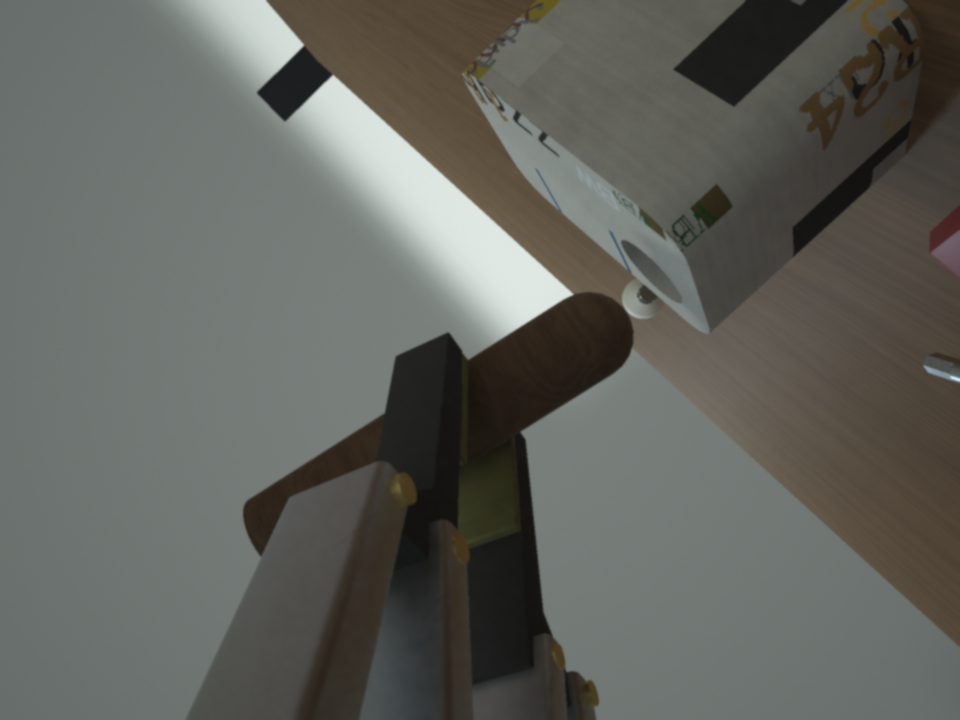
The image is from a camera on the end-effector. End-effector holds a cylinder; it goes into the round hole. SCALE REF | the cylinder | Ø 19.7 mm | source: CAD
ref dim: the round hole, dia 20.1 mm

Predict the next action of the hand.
Tilt the cylinder's back end 11° toward the bottom of the picture, pivoting on its tip. Move the cylinder 2.9 mm toward the top of the picture and 9.3 mm away from the viewer. Then push it straight in.
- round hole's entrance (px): [651, 271]
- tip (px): [625, 312]
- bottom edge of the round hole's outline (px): [681, 303]
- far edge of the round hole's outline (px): [645, 277]
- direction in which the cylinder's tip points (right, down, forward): [0.84, -0.54, -0.07]
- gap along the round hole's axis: 11.9 mm
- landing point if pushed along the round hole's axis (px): [666, 275]
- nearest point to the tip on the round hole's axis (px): [613, 307]
